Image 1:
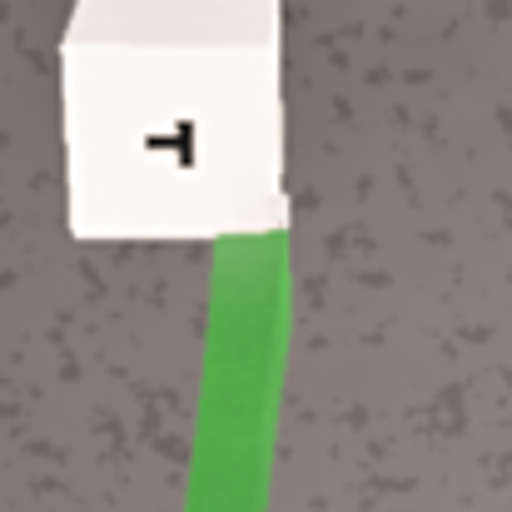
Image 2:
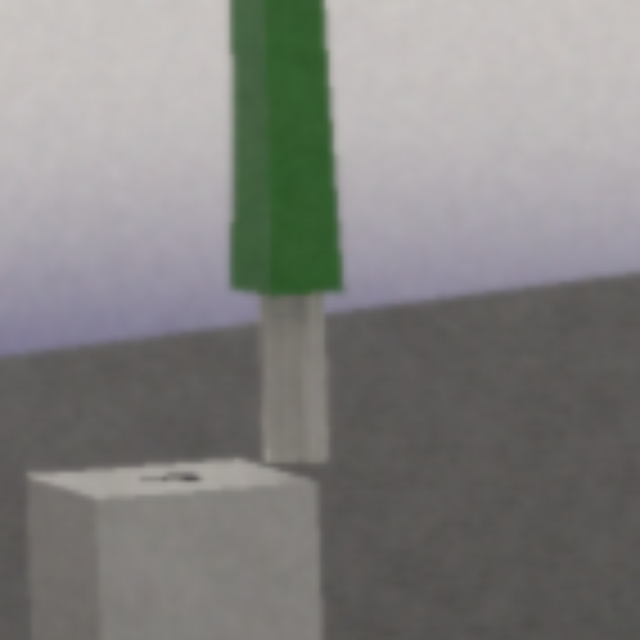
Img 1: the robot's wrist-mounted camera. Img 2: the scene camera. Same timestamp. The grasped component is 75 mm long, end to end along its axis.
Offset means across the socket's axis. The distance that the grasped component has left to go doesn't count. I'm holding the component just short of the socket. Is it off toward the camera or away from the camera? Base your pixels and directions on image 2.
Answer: It's off toward the camera.

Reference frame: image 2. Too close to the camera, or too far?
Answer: Too close.

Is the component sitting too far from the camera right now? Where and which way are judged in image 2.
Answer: No

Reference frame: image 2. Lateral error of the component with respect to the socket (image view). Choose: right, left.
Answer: Right

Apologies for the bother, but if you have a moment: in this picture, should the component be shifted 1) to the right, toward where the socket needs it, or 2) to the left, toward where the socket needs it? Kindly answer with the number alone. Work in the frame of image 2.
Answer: 2
